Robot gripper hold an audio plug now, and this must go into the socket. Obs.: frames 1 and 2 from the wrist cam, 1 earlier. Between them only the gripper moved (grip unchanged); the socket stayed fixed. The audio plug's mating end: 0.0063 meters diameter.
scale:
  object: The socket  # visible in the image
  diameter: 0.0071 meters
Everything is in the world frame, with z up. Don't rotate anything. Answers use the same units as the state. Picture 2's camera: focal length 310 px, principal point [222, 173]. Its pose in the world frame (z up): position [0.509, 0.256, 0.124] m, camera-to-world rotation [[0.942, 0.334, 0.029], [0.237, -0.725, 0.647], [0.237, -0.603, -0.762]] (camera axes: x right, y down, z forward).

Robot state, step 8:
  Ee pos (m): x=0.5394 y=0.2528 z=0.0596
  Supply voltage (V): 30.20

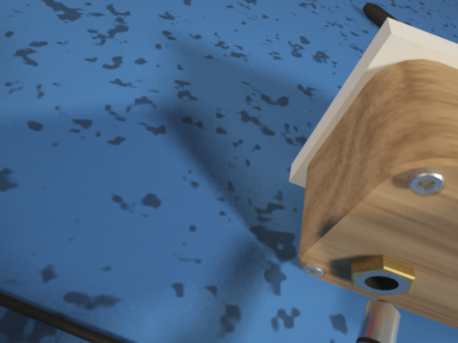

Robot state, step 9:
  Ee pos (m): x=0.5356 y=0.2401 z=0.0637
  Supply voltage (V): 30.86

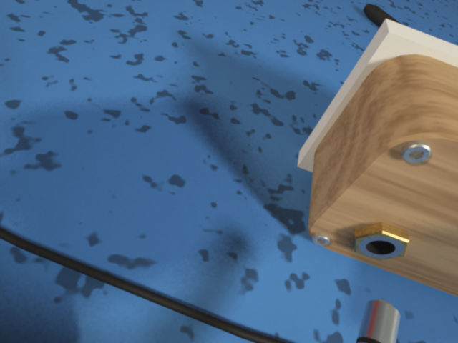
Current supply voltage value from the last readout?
30.86 V
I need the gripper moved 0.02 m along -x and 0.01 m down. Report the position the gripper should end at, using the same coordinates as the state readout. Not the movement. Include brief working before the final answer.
Now at x=0.5356 y=0.2401 z=0.0637
Move by x=-0.0200 y=0.0000 z=-0.0100
x: 0.5356 - 0.0200 = 0.5156
y: 0.2401 + 0.0000 = 0.2401
z: 0.0637 - 0.0100 = 0.0537
Answer: x=0.5156 y=0.2401 z=0.0537
